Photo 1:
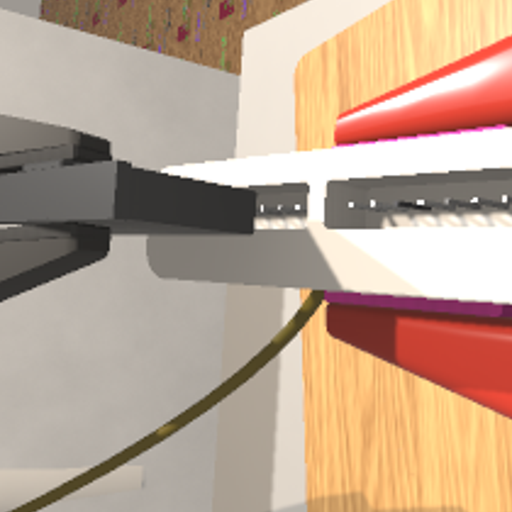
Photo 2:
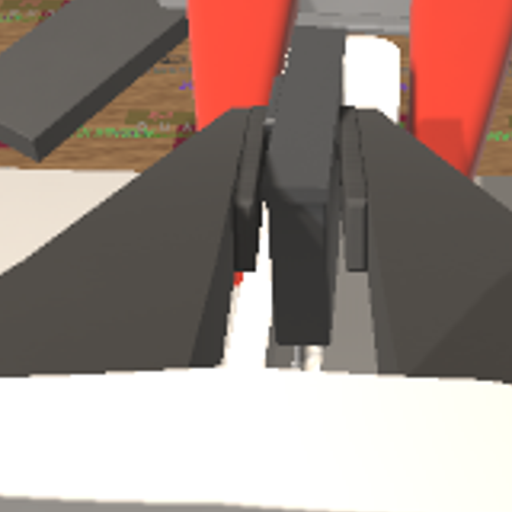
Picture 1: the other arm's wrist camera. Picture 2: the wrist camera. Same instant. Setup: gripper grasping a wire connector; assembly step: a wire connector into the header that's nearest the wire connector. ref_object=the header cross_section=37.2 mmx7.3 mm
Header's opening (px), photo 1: (231, 208)
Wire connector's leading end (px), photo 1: (180, 215)
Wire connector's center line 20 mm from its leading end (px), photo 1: (66, 199)
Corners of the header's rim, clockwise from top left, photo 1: (169, 191), (309, 181), (307, 229), (167, 230)
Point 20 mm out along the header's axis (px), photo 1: (125, 194)
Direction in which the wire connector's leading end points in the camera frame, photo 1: [0.64, 0.09, 0.76]
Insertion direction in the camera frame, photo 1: [0.67, 0.06, 0.74]
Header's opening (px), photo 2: (302, 280)
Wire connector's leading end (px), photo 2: (313, 253)
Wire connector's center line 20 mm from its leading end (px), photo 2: (309, 126)
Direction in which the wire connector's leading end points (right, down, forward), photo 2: [-0.02, 0.88, 0.48]
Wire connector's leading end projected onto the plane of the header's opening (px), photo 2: (314, 296)
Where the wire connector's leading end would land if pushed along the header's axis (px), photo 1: (218, 219)

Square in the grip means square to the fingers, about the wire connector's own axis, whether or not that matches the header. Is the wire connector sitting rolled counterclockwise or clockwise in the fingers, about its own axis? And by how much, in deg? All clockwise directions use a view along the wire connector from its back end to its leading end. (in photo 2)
Clockwise, 4 deg

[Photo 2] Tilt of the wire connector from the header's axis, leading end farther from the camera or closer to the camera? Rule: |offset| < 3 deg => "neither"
neither

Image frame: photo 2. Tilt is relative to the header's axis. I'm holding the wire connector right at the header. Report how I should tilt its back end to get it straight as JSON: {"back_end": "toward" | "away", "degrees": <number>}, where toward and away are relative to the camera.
{"back_end": "toward", "degrees": 2}

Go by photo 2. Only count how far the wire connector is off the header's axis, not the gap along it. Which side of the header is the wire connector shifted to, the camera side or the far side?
The camera side, 3.3 mm.

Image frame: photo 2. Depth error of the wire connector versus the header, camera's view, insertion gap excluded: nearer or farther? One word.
nearer

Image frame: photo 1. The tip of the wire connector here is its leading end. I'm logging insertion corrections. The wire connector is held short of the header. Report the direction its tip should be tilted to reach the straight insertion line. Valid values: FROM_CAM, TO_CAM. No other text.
TO_CAM

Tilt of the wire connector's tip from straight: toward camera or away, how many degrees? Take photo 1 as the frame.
Away, 2°

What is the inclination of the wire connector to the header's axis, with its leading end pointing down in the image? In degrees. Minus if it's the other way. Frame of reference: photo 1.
1
